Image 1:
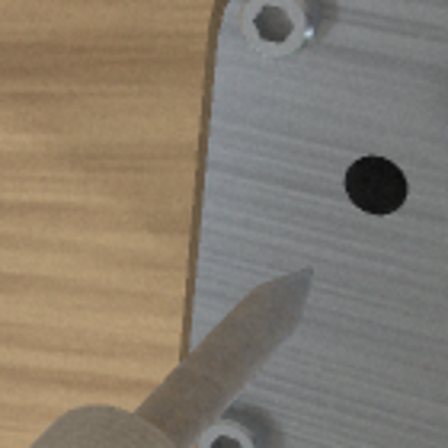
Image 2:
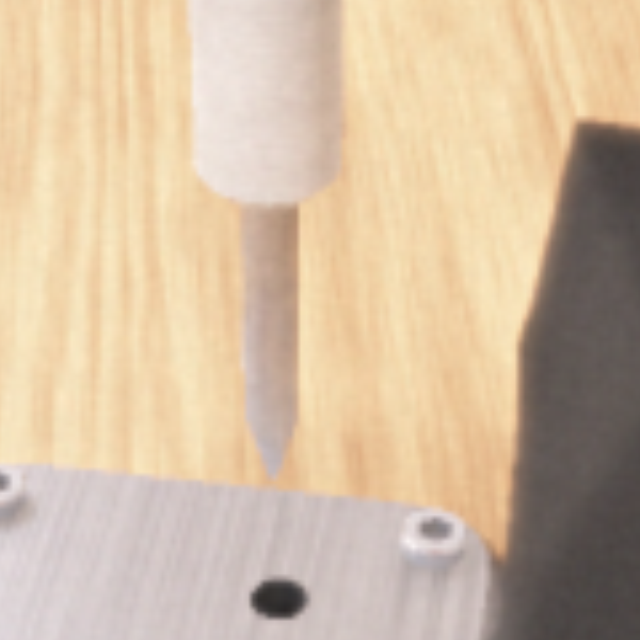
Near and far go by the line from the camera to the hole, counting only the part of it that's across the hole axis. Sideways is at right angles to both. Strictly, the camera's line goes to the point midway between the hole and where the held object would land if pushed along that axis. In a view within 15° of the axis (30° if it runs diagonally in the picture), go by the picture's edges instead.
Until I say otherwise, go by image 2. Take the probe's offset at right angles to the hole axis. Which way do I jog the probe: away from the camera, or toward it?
away

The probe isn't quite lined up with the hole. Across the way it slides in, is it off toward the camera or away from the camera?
toward
